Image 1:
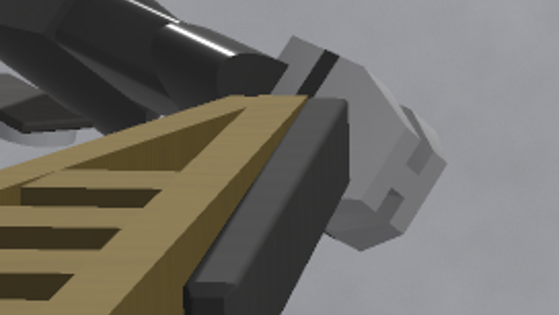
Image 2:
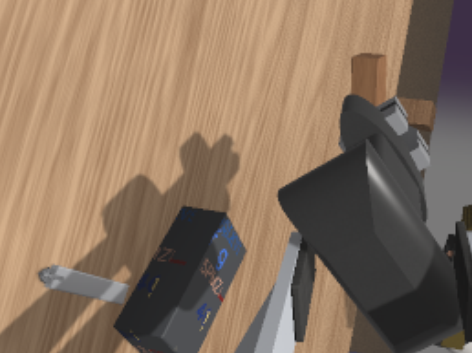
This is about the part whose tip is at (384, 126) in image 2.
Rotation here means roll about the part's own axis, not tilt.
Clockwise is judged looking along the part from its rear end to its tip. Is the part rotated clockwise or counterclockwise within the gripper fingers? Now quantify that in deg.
counterclockwise, 31 deg
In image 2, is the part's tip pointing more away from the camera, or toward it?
away
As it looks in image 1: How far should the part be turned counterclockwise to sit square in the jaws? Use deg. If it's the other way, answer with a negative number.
31
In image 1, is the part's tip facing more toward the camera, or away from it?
toward
